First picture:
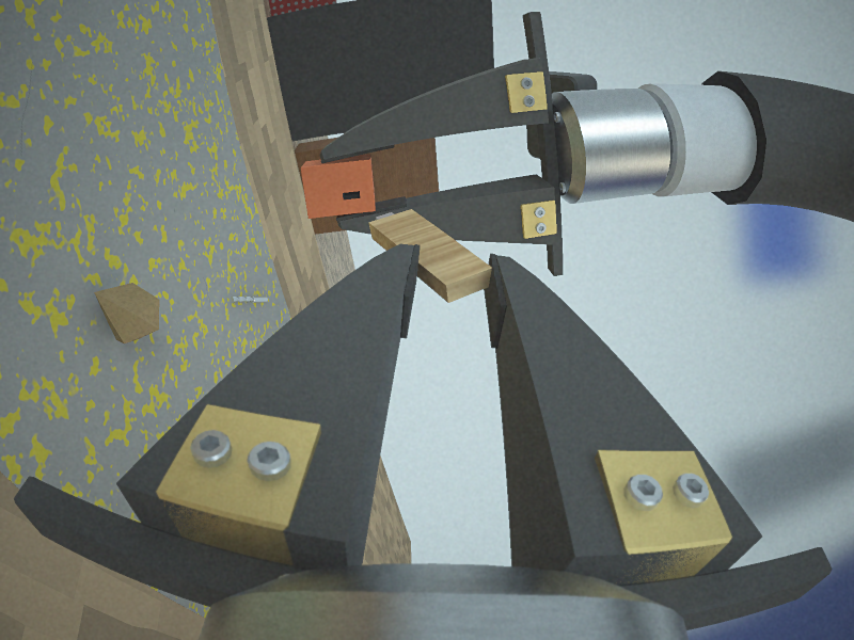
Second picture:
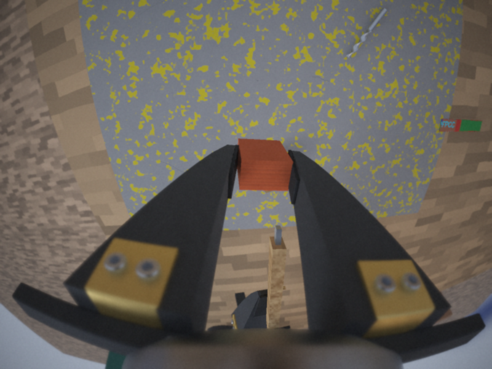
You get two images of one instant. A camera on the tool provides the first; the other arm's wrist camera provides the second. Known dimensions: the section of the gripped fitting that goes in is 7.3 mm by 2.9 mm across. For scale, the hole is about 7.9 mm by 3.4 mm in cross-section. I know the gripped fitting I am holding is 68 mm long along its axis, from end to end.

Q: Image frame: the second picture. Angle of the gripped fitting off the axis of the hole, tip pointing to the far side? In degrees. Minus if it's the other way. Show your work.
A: Tip at x=278, y=227
50 mm back along its center line: x=273, y=304
If it were straight, that would be at x=266, y=286
The difference has a component of 20.1 px to the near side
At about 1.23 px/mm, that's 20.1 / 1.23 = 16.3 mm
Its rear end leans asin(16.3 / 50) = 19° that way, so its tip points to the far side
=> 19
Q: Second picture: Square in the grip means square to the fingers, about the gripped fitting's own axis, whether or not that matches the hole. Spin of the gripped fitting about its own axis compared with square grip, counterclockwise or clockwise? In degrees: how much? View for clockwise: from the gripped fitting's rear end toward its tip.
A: Counterclockwise, 15 deg
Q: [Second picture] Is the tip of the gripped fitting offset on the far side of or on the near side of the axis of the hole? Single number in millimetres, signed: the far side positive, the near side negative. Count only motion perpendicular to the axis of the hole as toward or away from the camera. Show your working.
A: The second picture: tip at x=278, y=227, hole at x=268, y=181
The first picture: tip at x=383, y=217, hole at x=351, y=195
Let g be the gap along the axis, d the offset away from the second picture's camera, and s the offset to the right in the second picture
s ≈ 9.1 mm
In the second picture it looks 23.5 mm out along the axis: 0.89 g - 0.45 d + 0.02 s = 23.5
In the first picture it looks 15.0 mm across the axis (right is positive): -0.86 d + 0.51 s = 15.0
Solving: g = 20.1 mm, d = -12.0 mm
=> -12.0
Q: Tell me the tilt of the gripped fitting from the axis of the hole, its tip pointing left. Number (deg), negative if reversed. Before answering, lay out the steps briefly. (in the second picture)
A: Tip at x=278, y=227
50 mm back along its center line: x=273, y=304
If it were straight, that would be at x=266, y=286
The difference has a component of 9.0 px right
At about 1.59 px/mm, that's 9.0 / 1.59 = 5.7 mm
Its rear end leans asin(5.7 / 50) = 7° that way, so its tip points left
=> 7
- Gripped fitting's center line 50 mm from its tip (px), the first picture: x=441, y=261
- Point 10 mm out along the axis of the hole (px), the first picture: x=350, y=201
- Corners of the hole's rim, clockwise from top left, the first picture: x=342, y=192, x=359, y=191, x=360, y=198, x=343, y=200
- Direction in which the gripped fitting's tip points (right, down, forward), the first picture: [-0.45, -0.48, 0.75]
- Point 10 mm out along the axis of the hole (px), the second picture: x=265, y=197
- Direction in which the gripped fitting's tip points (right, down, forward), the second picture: [0.01, -0.99, -0.15]
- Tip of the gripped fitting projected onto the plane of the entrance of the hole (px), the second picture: x=284, y=194
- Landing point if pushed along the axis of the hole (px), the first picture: x=382, y=204
